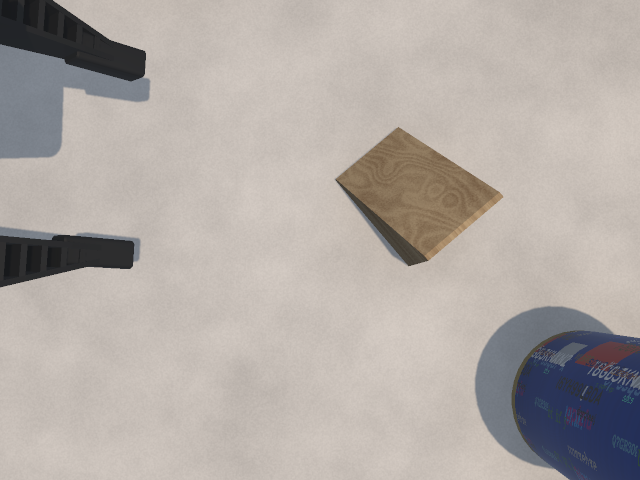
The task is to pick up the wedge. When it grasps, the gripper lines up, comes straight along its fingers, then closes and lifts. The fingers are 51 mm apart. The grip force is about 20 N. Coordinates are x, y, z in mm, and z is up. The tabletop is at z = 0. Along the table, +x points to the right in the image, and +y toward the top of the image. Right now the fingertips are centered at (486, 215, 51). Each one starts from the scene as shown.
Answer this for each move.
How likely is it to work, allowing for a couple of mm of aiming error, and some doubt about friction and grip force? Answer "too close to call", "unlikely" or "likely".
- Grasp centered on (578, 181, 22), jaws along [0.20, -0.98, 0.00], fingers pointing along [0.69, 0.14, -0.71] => unlikely
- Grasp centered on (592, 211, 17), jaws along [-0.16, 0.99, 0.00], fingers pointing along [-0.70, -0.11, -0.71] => unlikely
